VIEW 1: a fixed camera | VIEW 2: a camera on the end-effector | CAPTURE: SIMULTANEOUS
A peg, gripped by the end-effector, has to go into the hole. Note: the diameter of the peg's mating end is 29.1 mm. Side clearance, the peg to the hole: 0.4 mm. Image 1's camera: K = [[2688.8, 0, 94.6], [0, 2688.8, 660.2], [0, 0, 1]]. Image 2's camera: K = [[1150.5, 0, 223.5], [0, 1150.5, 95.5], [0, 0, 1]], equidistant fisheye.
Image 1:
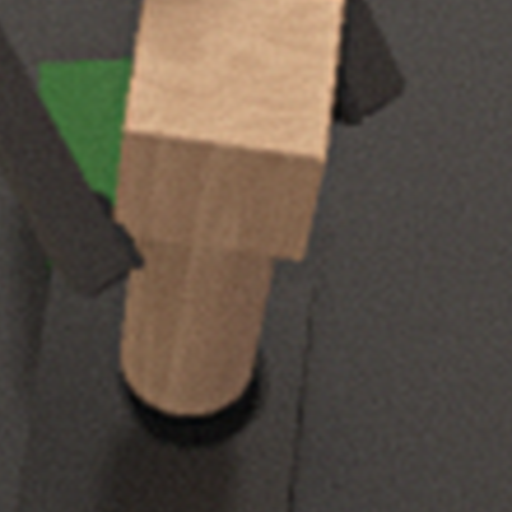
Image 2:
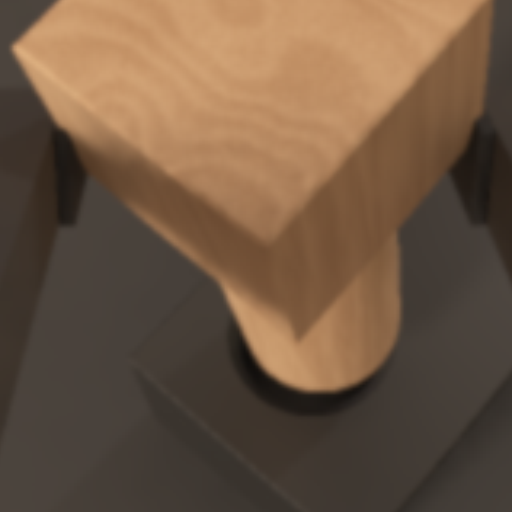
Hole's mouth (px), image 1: (194, 383)
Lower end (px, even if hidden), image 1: (186, 359)
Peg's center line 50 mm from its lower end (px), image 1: (207, 234)
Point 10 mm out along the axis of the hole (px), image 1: (194, 363)
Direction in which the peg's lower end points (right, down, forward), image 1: [-0.05, 0.41, 0.91]
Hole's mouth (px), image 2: (312, 334)
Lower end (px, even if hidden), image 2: (322, 318)
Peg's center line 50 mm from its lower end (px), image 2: (298, 219)
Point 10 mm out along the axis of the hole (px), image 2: (313, 319)
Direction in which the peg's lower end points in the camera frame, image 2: [0.15, 0.47, 0.87]
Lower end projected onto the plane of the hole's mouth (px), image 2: (320, 337)
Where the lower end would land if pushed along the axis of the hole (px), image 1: (186, 385)
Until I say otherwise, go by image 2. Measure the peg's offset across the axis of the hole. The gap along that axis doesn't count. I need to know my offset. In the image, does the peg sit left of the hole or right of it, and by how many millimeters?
Right of it, 1.7 mm
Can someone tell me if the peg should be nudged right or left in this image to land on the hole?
It should be nudged left.
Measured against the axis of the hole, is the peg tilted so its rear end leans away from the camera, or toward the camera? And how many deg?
Toward, 1.0°
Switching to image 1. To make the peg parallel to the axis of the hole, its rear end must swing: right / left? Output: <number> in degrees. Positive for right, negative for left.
-4.8
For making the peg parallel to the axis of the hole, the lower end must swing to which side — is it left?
No
